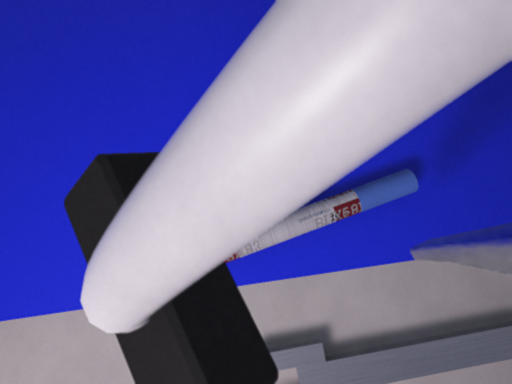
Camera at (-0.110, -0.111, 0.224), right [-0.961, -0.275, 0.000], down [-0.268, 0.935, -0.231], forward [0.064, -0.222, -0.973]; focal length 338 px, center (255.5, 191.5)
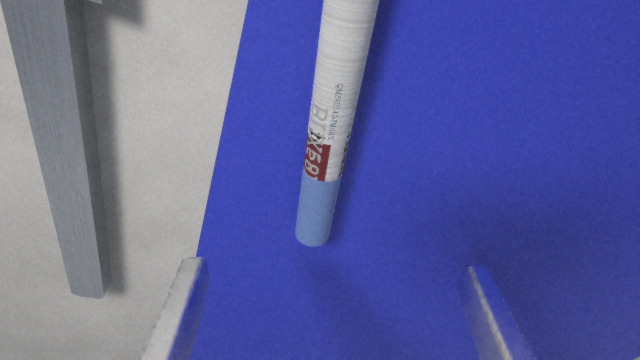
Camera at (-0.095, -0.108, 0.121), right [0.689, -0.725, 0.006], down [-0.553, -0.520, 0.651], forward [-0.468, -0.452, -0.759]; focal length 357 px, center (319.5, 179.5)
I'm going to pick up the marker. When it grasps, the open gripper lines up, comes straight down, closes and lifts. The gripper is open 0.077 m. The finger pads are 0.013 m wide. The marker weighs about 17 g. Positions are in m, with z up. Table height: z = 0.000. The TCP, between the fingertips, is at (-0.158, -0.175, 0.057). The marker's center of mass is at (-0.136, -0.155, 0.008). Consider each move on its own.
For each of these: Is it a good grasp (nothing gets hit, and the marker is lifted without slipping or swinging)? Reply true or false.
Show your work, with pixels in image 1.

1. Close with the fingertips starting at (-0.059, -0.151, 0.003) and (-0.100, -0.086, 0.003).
Open fingertips: (199, 191) and (229, 307)
Their height above the table: 0.003 m
Way in: clear.
The fingers overlap it by 0.013 m from their tips.
Width at the pads: 0.015 m
Once gripped, the pads press on it head-on.
Weight: about 17 g
Center of mass: (313, 216), 0.067 m horizontally from the middle of where it's gripped
The pads can hold that.
Answer: true

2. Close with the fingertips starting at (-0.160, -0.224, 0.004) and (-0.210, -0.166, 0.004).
Open fingertips: (369, 131) and (426, 232)
Their height above the table: 0.004 m
Way in: clear.
The fingers overlap it by 0.012 m from their tips.
Width at the pads: 0.016 m
Once gripped, the pads press on it head-on.
Weight: about 17 g
Center of mass: (313, 216), 0.065 m horizontally from the middle of where it's gripped
The pads can hold that.
Answer: true

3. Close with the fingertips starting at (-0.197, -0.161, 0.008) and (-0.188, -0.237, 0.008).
Open fingertips: (409, 233) and (414, 123)
Their height above the table: 0.008 m
Way in: clear.
The fingers overlap it by 0.008 m from their tips.
They meet a corner or a slope.
That's too steep for friction to hold.
Answer: false

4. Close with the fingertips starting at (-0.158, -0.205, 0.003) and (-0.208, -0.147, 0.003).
Open fingertips: (360, 156) and (418, 260)
Their height above the table: 0.003 m
Way in: clear.
The fingers overlap it by 0.013 m from their tips.
Width at the pads: 0.017 m
Once gripped, the pads press on it about 5° from head-on.
Weight: about 17 g
Center of mass: (313, 216), 0.050 m horizontally from the middle of where it's gripped
The pads can hold that.
Answer: true

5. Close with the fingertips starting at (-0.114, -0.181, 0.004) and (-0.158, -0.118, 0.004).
Open fingertips: (289, 171) and (333, 282)
Their height above the table: 0.004 m
Way in: clear.
The fingers overlap it by 0.012 m from their tips.
Width at the pads: 0.015 m
Once gripped, the pads press on it head-on.
Weight: about 17 g
Center of mass: (313, 216), 0.003 m horizontally from the middle of where it's gripped
The pads can hold that.
Answer: true

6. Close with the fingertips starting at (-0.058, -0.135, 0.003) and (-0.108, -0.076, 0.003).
Open fingertips: (190, 214) and (238, 327)
Their height above the table: 0.003 m
Way in: clear.
The fingers overlap it by 0.013 m from their tips.
Width at the pads: 0.015 m
Once gripped, the pads press on it head-on.
Weight: about 17 g
Center of mass: (313, 216), 0.069 m horizontally from the middle of where it's gripped
The pads can hold that.
Answer: true
